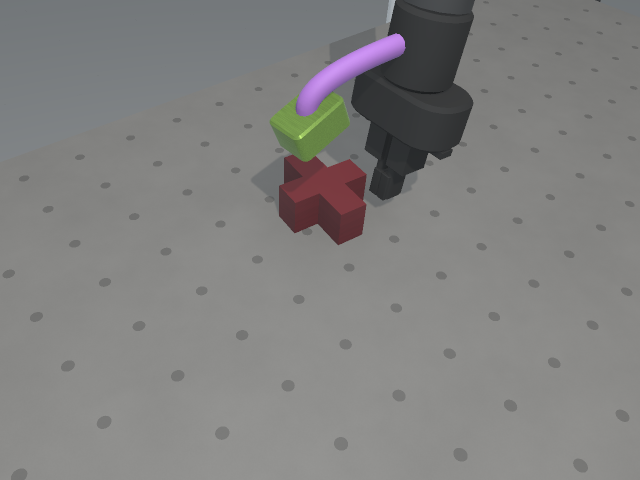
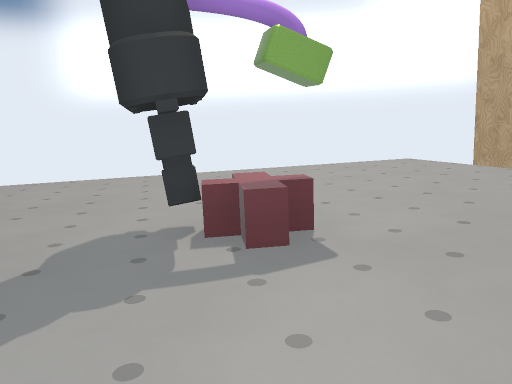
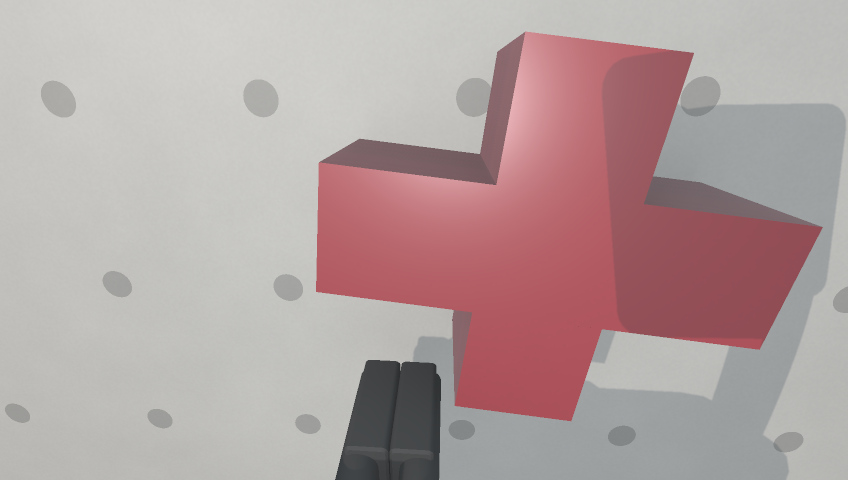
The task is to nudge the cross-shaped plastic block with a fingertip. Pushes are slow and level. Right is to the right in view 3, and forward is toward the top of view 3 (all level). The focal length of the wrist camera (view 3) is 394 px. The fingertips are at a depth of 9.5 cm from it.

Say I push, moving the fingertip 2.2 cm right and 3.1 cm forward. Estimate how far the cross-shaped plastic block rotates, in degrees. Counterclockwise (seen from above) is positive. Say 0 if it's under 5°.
11
